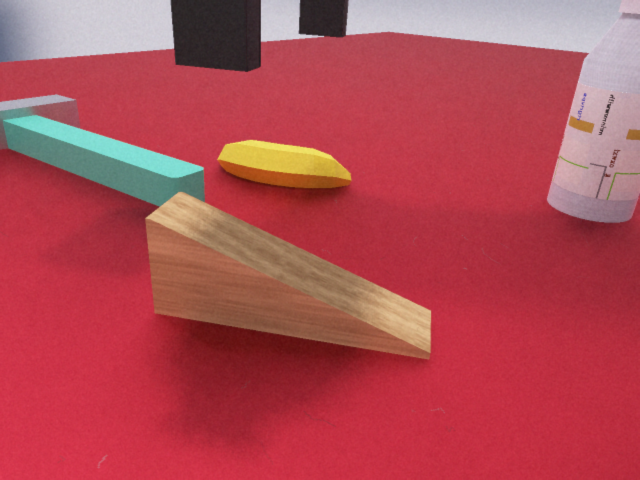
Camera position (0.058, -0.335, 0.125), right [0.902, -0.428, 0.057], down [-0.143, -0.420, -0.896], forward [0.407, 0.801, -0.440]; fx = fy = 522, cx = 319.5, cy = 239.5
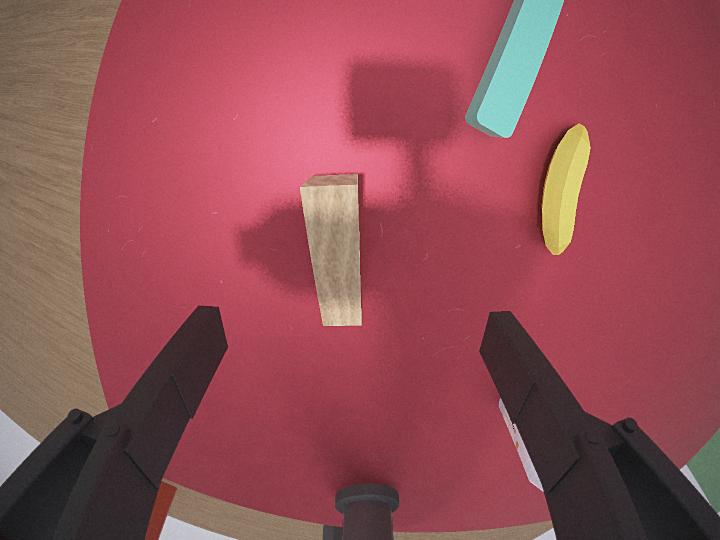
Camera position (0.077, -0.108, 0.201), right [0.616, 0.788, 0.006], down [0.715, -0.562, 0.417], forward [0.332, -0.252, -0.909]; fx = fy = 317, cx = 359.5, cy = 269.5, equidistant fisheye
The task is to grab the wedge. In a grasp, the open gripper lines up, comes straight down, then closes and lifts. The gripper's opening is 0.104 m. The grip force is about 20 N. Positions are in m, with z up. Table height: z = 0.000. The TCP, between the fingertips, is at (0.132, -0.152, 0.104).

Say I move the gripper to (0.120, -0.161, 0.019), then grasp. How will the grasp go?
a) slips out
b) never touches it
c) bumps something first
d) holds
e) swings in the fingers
d

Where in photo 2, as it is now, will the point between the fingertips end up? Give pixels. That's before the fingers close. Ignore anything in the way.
(332, 245)

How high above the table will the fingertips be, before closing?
0.019 m

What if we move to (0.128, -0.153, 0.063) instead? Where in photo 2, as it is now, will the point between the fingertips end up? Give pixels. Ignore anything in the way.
(350, 278)

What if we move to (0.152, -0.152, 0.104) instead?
(384, 364)
